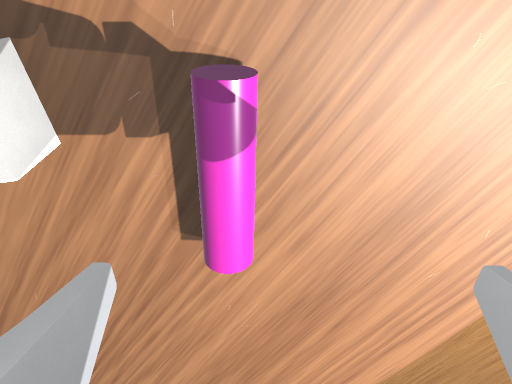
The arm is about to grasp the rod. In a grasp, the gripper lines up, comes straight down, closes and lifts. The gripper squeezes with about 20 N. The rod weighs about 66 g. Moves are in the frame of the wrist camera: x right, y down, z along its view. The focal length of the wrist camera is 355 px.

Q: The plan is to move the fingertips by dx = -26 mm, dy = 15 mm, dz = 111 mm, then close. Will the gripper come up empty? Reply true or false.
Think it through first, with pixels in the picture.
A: Open fingertips: (144, 256) and (316, 257)
Their height above the table: 17 mm
Way in: clear.
The fingers overlap it by 13 mm from their tips.
Width at the pads: 28 mm
Once gripped, the pads press on it about 5° from head-on.
Weight: about 66 g
Center of mass: (227, 178), 52 mm horizontally from the middle of where it's gripped
The pads can hold that.
Answer: false
